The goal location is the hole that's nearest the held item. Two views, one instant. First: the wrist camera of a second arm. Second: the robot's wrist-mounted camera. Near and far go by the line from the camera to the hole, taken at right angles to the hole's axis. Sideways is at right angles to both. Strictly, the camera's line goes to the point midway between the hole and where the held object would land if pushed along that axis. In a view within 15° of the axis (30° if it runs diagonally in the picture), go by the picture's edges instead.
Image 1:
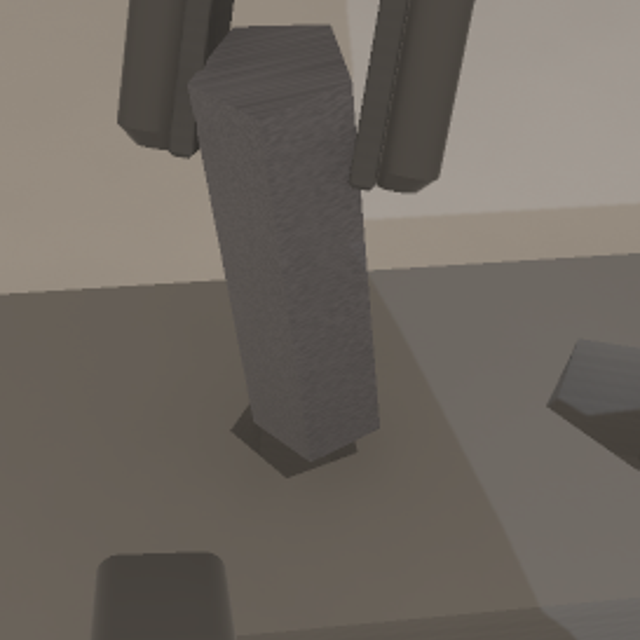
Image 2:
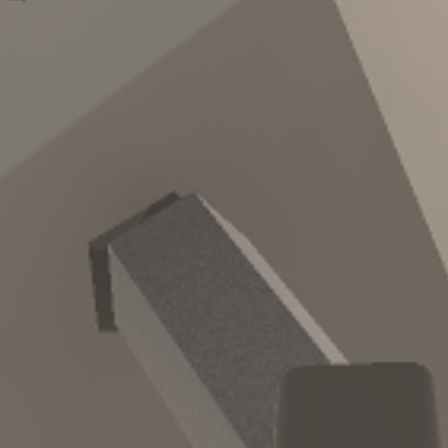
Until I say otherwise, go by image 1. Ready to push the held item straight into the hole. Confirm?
Not yet. Swing the held item's rear end 9.9° right and 2.4° to the far side, pivoting on its tip. Shift the held item 2 mm left and 1 mm to the far side. Then guide it straight in.
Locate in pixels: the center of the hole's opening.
(296, 425)
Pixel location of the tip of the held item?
(318, 409)
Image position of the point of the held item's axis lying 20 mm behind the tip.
(302, 293)
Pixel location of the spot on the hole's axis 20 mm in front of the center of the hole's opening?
(310, 311)
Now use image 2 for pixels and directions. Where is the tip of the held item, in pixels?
(173, 263)
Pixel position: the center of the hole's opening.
(158, 269)
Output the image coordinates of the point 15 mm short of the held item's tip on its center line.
(237, 351)
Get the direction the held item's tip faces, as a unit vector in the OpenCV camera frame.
[-0.51, -0.34, 0.79]
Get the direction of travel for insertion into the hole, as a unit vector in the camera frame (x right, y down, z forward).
[-0.46, -0.18, 0.87]
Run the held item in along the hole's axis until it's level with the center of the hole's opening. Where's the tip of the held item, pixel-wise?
(159, 246)
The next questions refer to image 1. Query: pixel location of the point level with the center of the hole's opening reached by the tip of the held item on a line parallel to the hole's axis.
(315, 431)
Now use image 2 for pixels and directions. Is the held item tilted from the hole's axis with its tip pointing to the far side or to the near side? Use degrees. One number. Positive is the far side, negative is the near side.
-9.9
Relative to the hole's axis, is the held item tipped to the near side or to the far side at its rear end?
far side
